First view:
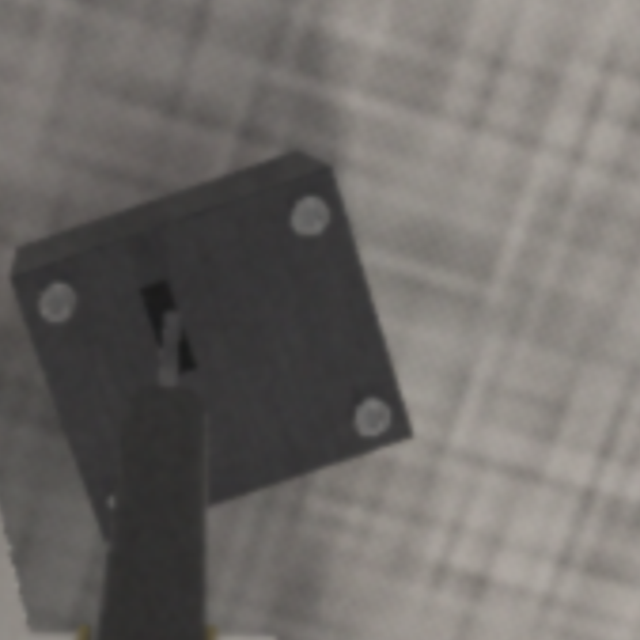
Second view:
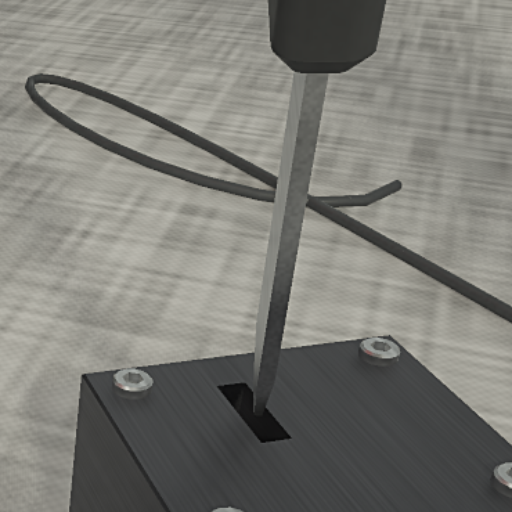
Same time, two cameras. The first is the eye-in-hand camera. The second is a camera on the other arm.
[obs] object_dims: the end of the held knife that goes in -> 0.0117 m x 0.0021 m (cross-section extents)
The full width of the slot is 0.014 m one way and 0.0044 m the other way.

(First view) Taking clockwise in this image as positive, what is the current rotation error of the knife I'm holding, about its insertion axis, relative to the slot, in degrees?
+24°

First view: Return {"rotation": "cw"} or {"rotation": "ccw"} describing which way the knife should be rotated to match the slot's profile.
{"rotation": "ccw"}

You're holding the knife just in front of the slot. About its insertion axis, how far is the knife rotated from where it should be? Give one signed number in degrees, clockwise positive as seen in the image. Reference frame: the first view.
+24°

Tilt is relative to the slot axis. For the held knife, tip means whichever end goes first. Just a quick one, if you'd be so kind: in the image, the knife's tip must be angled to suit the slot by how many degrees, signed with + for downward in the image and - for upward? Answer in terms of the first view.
+8°

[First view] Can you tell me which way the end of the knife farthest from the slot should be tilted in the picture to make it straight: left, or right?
Right

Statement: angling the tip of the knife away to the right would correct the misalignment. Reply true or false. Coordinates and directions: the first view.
false

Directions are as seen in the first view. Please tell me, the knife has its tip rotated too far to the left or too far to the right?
Too far to the right.
